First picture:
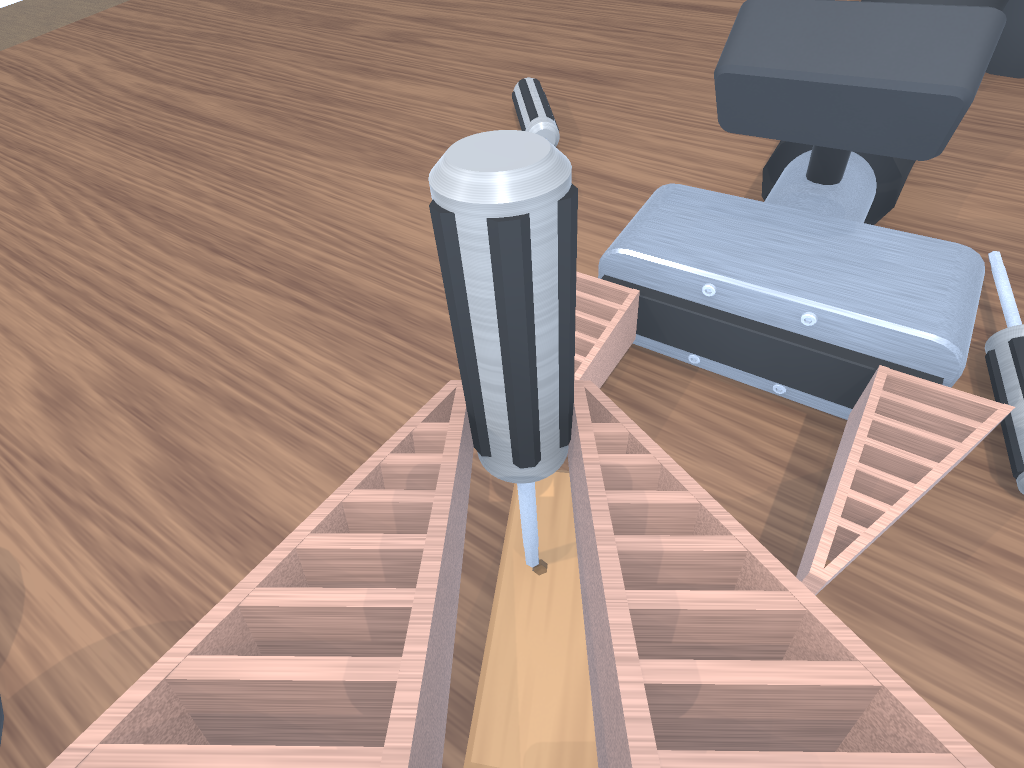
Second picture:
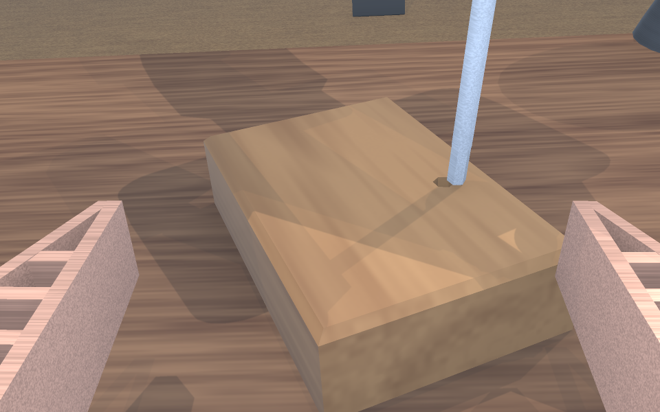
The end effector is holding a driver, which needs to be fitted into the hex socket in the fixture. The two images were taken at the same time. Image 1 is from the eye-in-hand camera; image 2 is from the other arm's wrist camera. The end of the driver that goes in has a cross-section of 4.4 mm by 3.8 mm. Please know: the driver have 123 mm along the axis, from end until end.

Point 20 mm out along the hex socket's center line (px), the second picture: (447, 103)
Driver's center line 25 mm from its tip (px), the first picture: (528, 516)
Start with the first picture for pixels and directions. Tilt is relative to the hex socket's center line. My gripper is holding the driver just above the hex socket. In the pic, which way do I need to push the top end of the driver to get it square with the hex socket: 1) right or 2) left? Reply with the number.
2
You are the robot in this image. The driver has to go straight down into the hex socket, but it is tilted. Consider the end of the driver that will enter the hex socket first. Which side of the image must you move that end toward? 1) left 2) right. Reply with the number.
2
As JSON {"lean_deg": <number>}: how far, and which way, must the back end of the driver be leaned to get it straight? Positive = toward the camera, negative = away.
{"lean_deg": 7}
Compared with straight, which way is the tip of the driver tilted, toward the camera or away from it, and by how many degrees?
Toward the camera, 7°
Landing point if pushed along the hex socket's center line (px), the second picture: (456, 182)
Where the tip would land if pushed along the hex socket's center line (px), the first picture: (532, 561)
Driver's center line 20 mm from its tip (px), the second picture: (467, 106)
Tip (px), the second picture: (456, 180)
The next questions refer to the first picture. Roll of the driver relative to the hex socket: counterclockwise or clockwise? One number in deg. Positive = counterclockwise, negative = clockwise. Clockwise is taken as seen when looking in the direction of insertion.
9
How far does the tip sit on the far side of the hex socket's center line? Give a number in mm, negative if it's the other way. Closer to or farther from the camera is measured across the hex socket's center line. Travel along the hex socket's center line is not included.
2.0
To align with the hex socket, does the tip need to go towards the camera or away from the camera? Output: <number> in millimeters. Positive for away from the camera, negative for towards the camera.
-2.0
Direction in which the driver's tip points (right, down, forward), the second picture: [0.00, 0.77, 0.64]
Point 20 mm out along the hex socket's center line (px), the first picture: (536, 541)
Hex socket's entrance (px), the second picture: (443, 182)
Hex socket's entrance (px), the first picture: (540, 567)
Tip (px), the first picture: (532, 561)
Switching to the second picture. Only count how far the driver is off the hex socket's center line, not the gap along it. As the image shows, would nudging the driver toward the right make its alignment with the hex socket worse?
Yes
